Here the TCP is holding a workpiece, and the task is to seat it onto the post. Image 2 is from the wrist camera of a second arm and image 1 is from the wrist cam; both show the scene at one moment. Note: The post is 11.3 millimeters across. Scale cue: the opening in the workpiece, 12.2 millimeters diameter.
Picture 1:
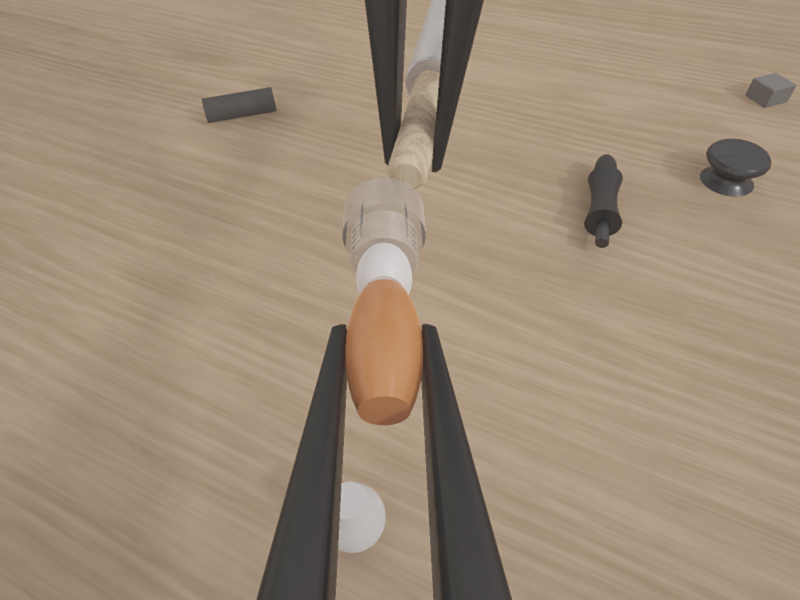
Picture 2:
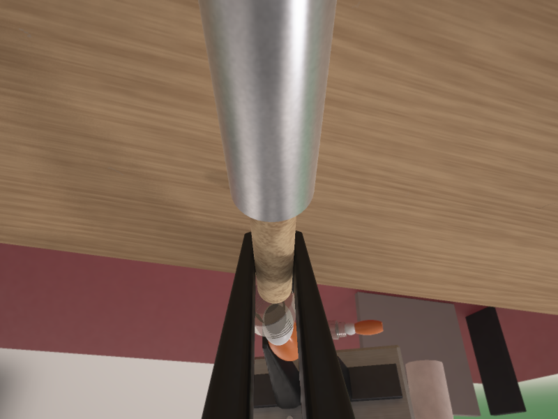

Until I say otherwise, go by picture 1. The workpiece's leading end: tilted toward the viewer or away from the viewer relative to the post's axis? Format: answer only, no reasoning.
Away
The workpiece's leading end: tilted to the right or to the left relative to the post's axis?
Left
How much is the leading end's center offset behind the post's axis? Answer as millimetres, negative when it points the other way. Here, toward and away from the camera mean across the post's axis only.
3.1
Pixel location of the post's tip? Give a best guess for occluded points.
(406, 176)
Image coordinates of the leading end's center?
(384, 210)
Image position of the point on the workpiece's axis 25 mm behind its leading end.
(384, 275)
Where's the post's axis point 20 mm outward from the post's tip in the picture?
(393, 222)
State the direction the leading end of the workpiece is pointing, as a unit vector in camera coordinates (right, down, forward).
[-0.02, -0.72, 0.69]
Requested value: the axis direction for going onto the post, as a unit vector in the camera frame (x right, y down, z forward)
[0.17, -0.73, 0.66]
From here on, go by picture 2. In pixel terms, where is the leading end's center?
(264, 297)
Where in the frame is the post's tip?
(274, 289)
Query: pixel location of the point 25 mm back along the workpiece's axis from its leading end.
(277, 322)
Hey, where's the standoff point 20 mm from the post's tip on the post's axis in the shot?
(275, 310)
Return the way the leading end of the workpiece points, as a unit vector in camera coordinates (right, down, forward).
[-0.19, -0.59, -0.79]
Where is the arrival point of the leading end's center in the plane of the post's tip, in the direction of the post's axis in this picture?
(263, 282)
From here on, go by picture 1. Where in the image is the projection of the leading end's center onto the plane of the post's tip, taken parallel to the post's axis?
(392, 181)
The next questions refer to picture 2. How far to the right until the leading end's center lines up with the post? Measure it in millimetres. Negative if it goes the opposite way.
3.8
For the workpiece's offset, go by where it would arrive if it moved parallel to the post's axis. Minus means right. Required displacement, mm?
-3.8 mm
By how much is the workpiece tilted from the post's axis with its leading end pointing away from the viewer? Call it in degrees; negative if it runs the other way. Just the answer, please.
2
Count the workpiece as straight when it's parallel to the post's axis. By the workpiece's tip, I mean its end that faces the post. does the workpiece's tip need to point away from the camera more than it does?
no
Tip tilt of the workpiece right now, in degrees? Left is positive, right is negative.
+11°
